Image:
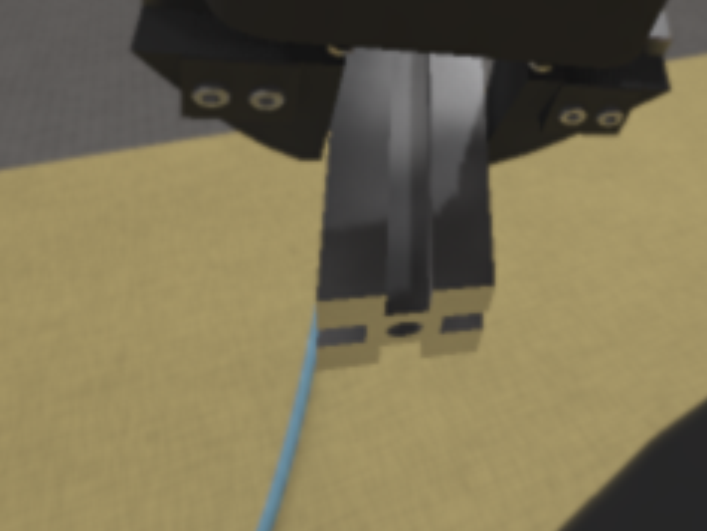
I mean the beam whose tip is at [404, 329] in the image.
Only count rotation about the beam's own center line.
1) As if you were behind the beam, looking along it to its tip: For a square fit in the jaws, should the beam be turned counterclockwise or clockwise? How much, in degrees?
5° counterclockwise
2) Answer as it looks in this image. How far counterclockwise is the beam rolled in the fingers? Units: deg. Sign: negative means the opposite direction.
5
